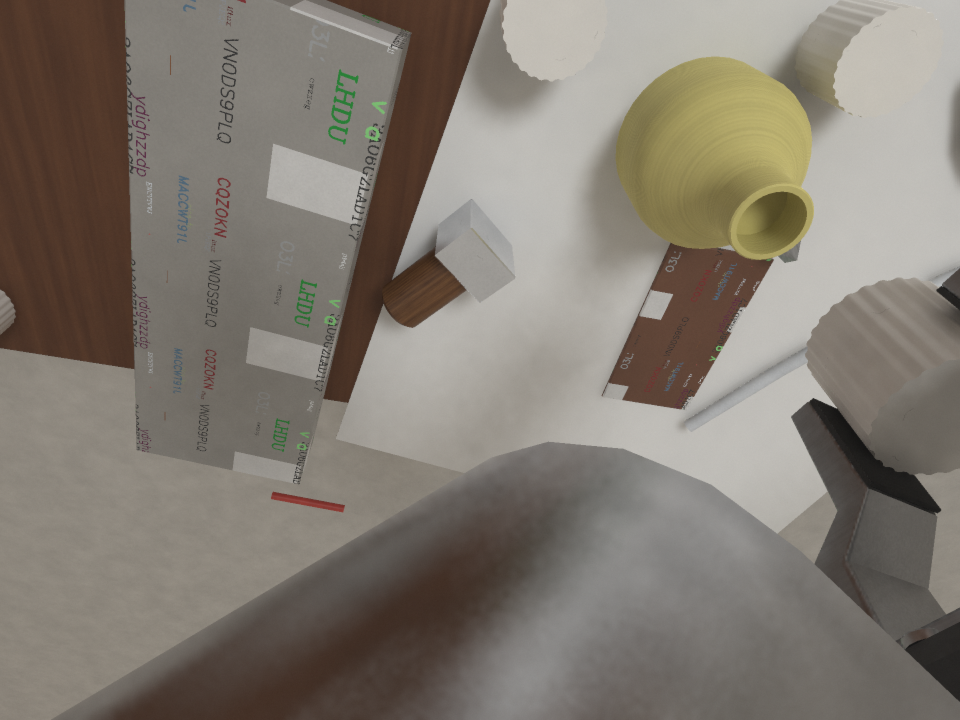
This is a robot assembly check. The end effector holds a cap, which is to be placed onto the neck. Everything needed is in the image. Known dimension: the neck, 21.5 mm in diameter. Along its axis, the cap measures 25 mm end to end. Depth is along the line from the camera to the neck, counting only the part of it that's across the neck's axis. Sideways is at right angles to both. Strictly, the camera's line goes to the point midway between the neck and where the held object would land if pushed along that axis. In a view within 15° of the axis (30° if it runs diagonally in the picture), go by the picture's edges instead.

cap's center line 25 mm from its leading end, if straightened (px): (955, 420)
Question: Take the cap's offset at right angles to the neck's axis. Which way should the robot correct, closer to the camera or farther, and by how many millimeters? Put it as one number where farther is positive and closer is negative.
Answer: -10.8 mm
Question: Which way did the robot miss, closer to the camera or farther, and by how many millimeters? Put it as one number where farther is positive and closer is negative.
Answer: +10.8 mm
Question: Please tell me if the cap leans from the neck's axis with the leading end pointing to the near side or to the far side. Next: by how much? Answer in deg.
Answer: far side, 2 degrees
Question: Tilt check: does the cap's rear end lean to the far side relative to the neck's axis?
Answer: no
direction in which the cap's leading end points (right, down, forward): [0.02, -0.58, 0.82]
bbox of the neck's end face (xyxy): [730, 185, 812, 259]
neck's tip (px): (771, 224)
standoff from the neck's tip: 41.0 mm
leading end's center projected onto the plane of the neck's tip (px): (792, 248)
